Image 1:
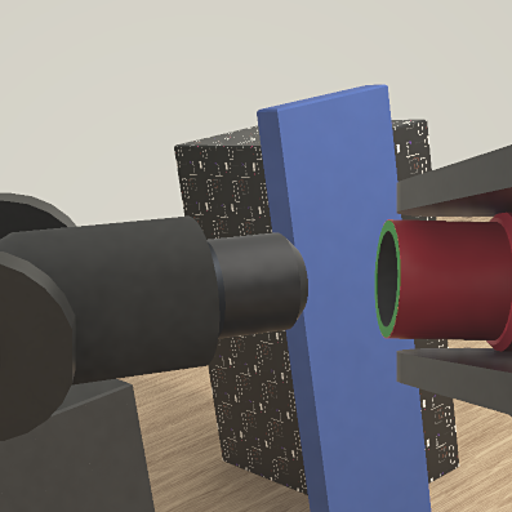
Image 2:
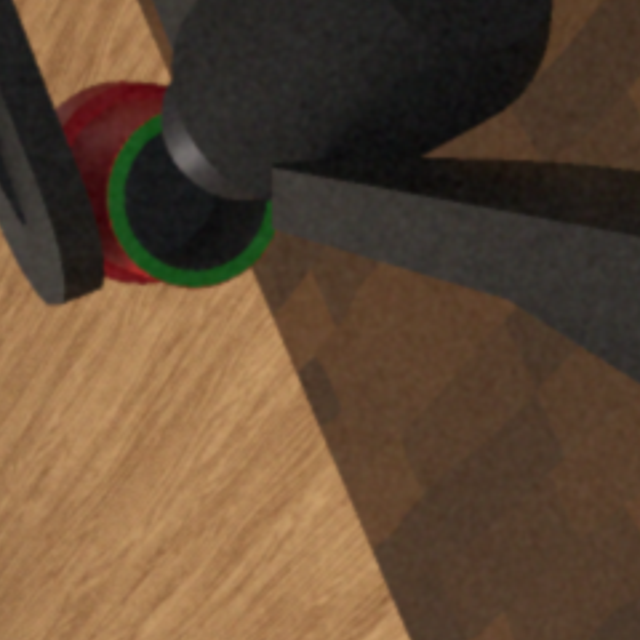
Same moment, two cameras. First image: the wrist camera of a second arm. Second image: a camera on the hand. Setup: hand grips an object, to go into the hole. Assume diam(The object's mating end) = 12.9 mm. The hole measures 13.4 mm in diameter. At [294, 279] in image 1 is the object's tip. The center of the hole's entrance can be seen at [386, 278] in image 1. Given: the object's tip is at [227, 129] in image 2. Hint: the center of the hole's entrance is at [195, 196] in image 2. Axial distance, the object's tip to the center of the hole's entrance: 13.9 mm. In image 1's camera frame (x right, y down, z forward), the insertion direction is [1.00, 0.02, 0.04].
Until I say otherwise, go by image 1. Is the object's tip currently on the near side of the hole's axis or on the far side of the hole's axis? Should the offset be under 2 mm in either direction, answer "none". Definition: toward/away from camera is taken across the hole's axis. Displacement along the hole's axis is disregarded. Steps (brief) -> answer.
Image 1: tip at [294, 279], hole at [386, 278]
Image 2: tip at [227, 129], hole at [195, 196]
Let g be the gap along the axis, d the offset away from image 1's camera, and s the offset downward in image 1
s ≈ 0.4 mm
In image 1 it looks 12.1 mm out along the axis: 0.98 g + 0.21 d = 12.1
In image 2 it looks -6.0 mm across the axis (down is positive): 0.84 d - 0.54 s = -6.0
Solving: g = 13.8 mm, d = -6.9 mm
Answer: near side

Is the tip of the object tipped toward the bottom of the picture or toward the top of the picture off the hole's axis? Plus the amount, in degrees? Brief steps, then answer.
Tip at [294, 279]
20 mm back along its center line: [148, 296]
If it were straight, that would be at [142, 276]
The difference has a component of 19.7 px toward the bottom of the picture
At about 7.75 px/mm, that's 19.7 / 7.75 = 2.5 mm
Its rear end leans asin(2.5 / 20) = 7° that way, so its tip points toward the top of the picture
Answer: up, 7°

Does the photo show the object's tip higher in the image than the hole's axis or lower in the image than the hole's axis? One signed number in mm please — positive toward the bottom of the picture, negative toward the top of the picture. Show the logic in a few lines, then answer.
Tip at [294, 279], hole at [386, 278]
Gap along the axis ≈ 13.9 mm
Pushed straight in, it lands at [398, 282]
Its miss has a component of 2.9 px toward the bottom of the picture
Scale that way ≈ 7.35 px/mm
Offset = 2.9 / 7.35 = 0.4 mm
Answer: 0.4

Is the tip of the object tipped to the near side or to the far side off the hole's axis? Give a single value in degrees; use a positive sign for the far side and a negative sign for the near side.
16
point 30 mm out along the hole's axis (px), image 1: [171, 274]
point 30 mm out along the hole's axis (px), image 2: [323, 227]
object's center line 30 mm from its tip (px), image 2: [378, 20]
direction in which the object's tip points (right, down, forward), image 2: [-0.18, 0.30, 0.94]
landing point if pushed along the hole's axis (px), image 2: [175, 122]
